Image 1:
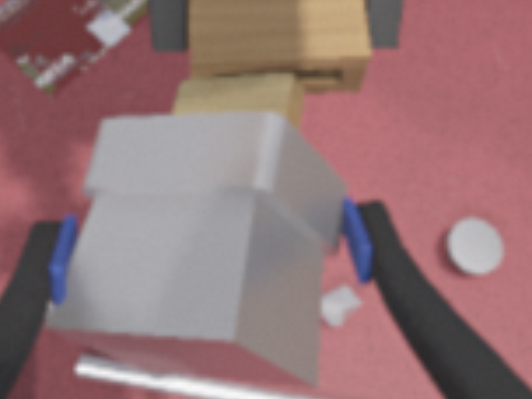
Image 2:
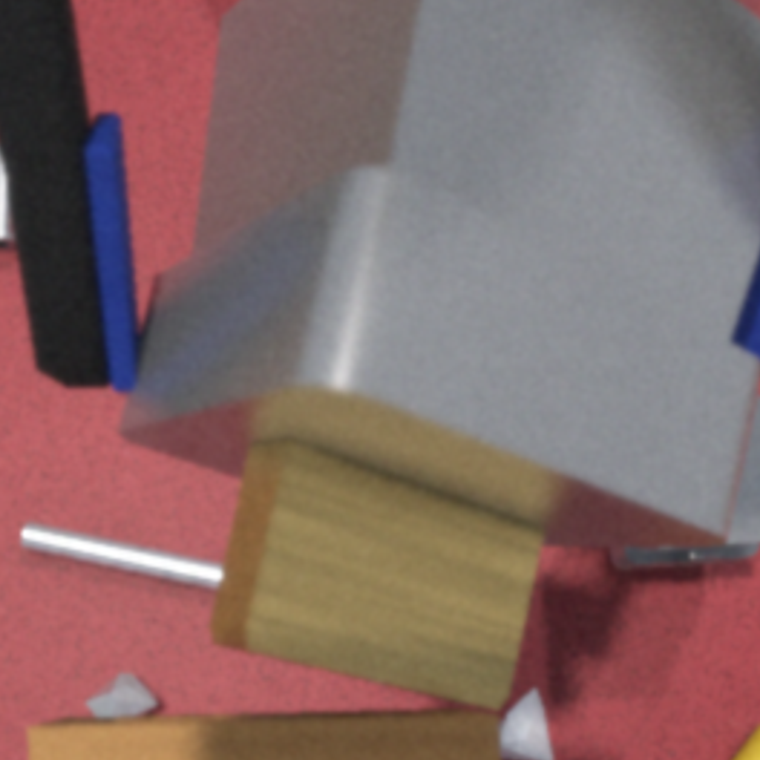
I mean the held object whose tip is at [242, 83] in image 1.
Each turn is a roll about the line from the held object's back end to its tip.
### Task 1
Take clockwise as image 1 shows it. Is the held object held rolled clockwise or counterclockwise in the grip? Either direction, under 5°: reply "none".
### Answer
Counterclockwise
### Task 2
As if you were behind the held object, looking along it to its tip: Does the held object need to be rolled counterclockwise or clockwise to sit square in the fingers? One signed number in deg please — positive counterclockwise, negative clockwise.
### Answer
-28
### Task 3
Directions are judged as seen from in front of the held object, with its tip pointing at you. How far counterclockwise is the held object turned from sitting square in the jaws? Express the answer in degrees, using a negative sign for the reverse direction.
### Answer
-28
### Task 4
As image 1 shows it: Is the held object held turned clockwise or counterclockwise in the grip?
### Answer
Counterclockwise
